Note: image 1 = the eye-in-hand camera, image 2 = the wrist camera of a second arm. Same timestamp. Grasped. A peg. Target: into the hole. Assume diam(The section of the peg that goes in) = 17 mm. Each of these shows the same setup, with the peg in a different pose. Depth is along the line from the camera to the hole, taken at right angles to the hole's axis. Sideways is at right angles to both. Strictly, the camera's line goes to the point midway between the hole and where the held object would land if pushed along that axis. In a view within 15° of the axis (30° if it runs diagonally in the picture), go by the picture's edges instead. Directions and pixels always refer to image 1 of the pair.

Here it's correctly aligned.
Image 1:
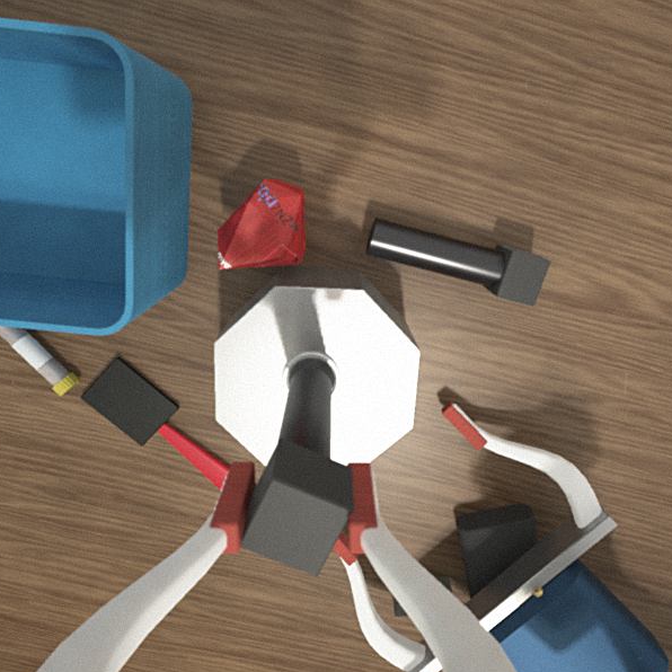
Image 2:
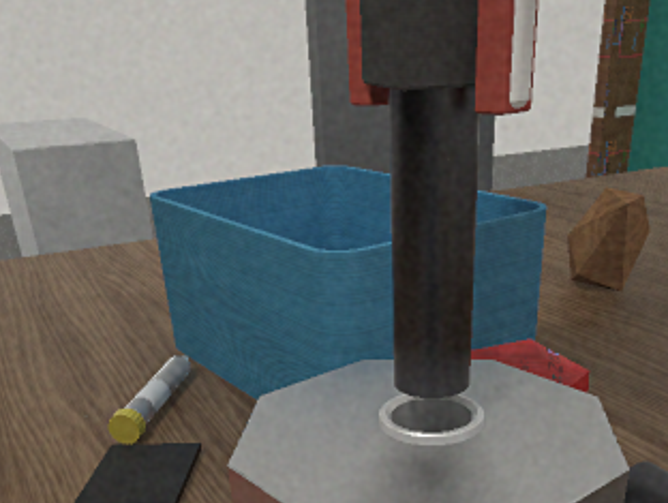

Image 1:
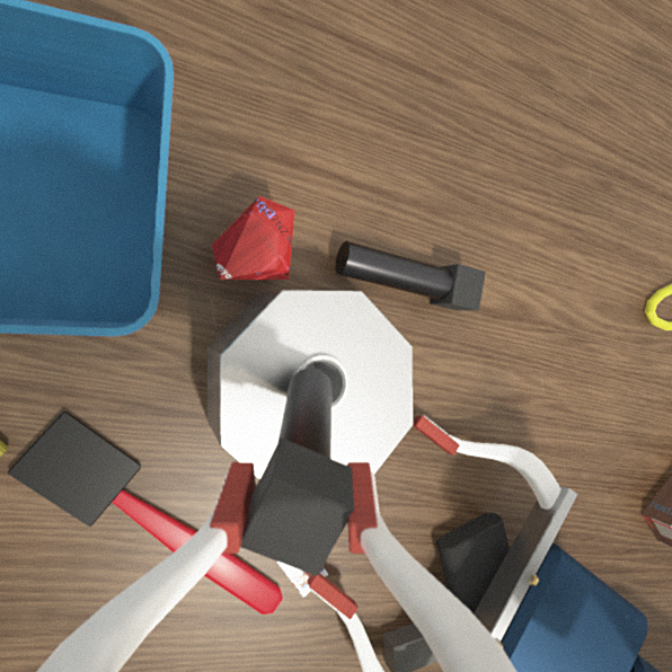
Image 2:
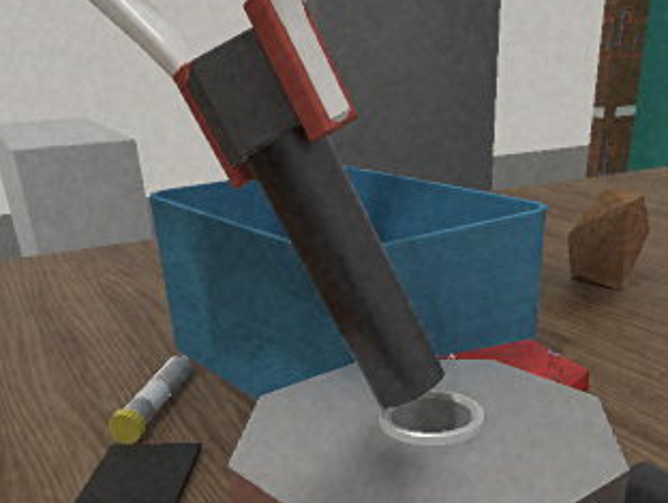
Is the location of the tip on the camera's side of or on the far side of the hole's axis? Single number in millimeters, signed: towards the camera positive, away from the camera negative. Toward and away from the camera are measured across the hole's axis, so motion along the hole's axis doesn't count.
5

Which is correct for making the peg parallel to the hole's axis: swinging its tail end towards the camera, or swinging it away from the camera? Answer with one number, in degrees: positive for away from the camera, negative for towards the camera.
12
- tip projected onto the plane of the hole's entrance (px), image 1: x=307, y=386
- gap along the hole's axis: 4 mm

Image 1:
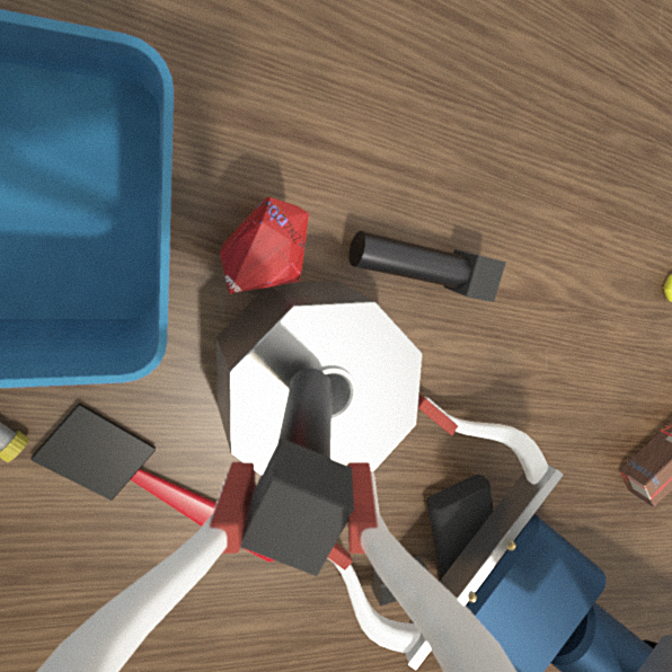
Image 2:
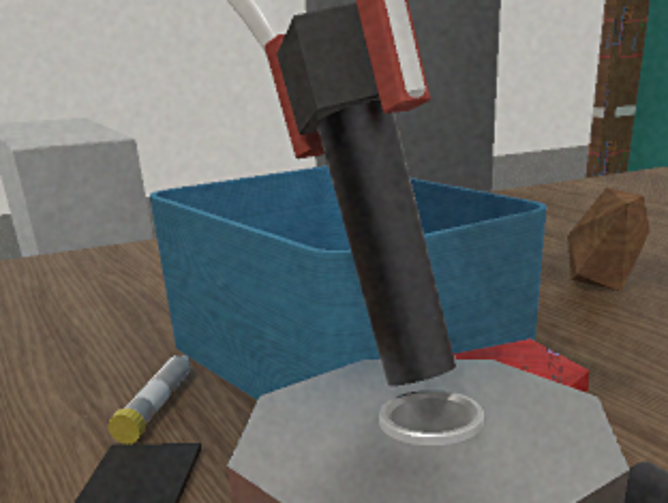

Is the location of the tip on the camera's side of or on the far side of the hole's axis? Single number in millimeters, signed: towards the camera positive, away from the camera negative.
11

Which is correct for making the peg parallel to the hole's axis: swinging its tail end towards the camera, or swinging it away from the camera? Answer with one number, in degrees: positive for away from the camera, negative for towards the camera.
12
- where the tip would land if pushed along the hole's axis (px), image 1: x=307, y=384
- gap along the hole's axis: 4 mm

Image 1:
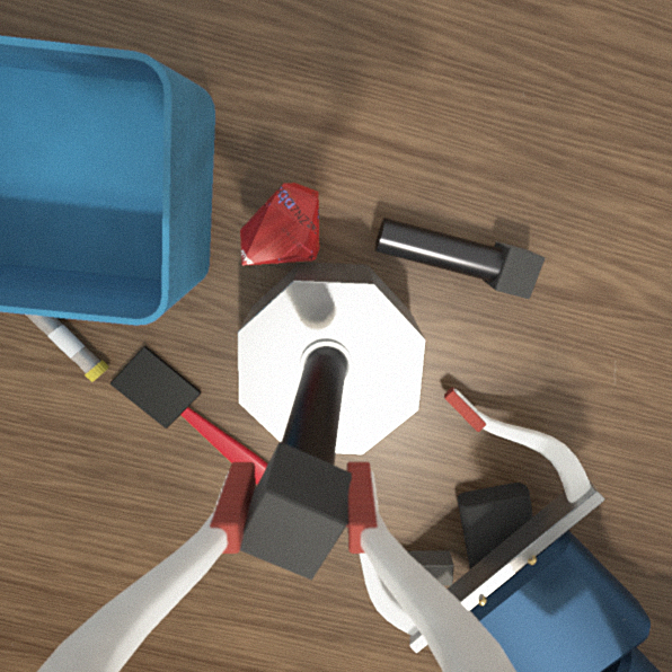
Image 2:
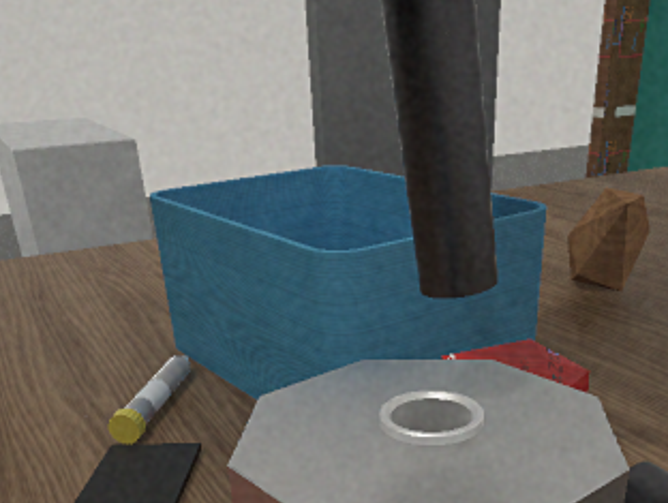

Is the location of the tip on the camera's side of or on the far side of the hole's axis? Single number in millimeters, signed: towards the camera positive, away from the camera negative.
9

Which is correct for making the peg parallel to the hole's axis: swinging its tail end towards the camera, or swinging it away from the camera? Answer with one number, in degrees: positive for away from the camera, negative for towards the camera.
-6
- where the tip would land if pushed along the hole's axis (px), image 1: x=325, y=348
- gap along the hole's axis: 27 mm

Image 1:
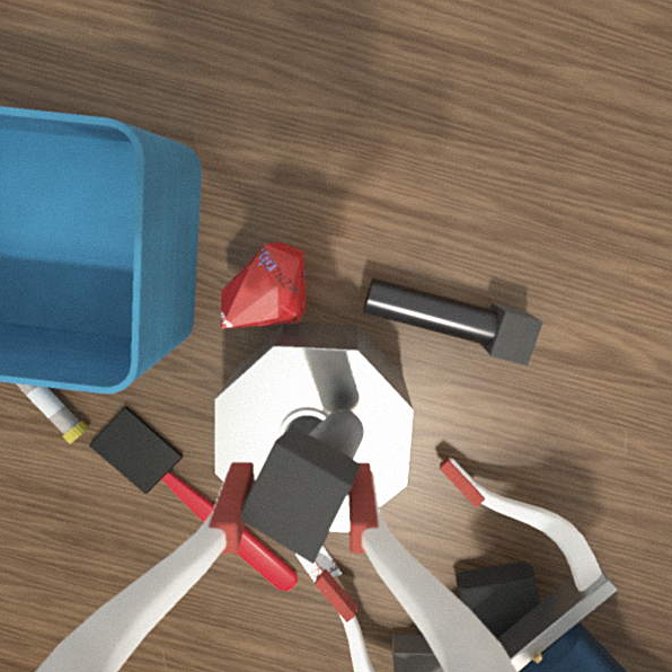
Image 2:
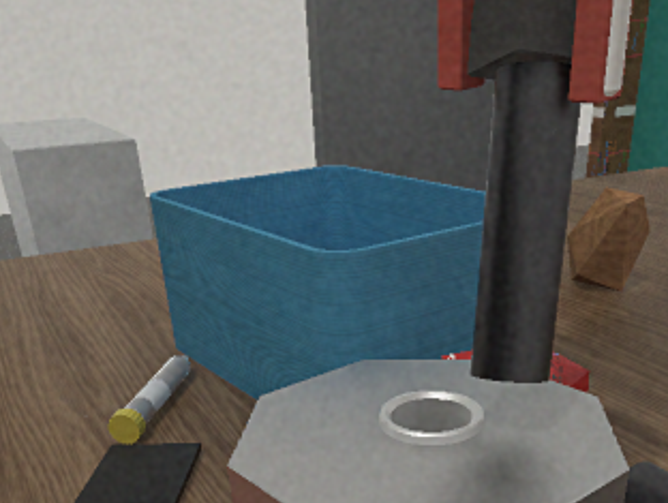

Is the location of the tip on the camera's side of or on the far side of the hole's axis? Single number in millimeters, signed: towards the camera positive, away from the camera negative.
10

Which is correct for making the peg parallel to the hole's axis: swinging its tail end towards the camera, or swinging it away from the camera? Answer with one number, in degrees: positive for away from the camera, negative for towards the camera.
13
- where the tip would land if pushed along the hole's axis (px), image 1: x=343, y=419
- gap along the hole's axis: 10 mm

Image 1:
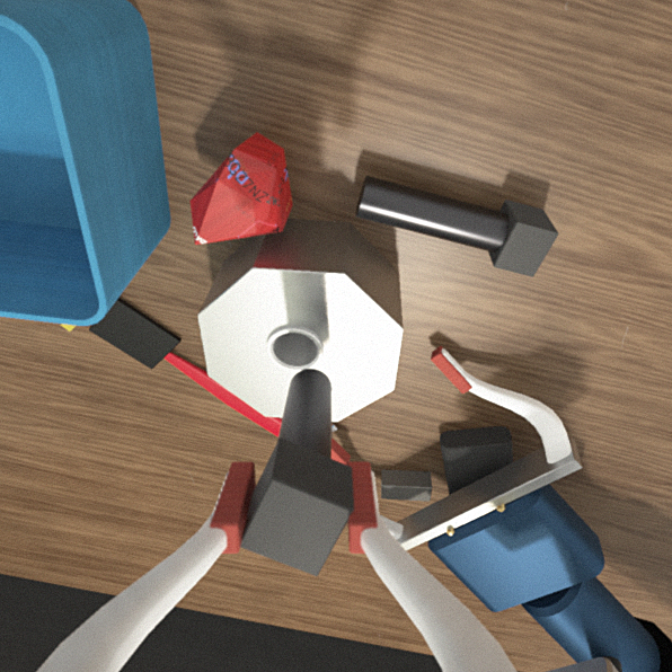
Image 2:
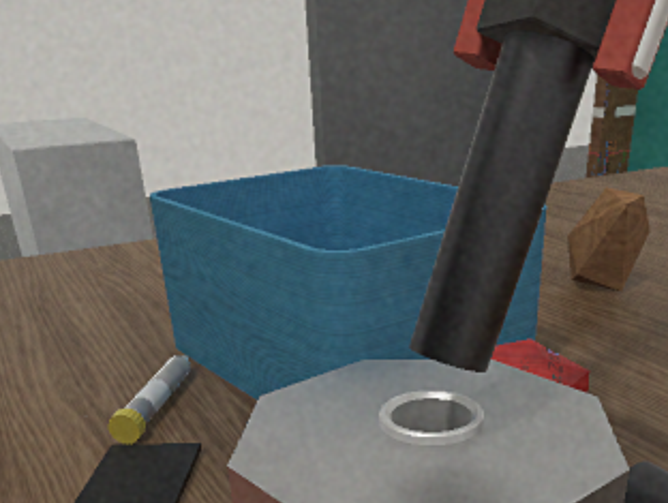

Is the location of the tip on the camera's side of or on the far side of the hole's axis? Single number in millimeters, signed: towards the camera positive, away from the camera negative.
-3

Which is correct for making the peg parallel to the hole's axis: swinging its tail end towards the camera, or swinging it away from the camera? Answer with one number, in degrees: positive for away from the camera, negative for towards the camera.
22
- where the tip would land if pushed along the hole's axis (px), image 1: x=315, y=359
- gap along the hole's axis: 16 mm
